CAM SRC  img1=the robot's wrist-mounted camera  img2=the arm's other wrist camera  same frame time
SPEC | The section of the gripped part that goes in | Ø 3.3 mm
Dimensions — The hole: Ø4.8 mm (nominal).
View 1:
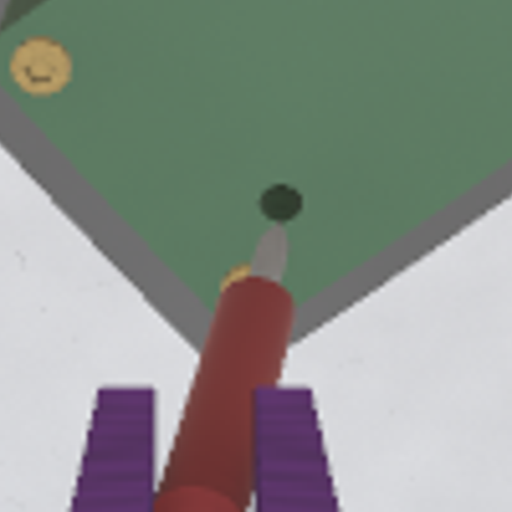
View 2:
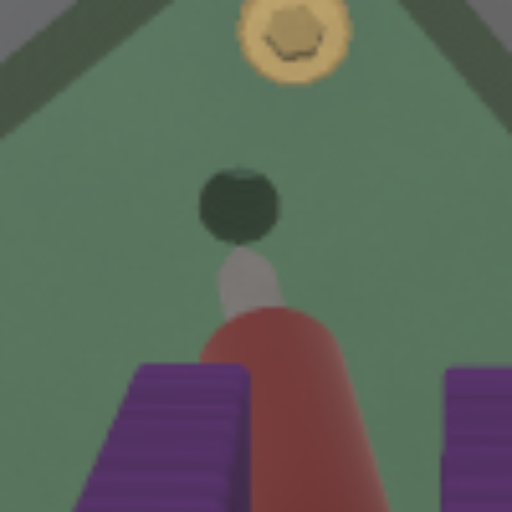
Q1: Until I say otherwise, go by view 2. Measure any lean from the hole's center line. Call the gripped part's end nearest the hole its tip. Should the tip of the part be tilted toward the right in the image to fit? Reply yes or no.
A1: yes
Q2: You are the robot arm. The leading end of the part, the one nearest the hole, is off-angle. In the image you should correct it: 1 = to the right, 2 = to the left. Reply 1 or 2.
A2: 1
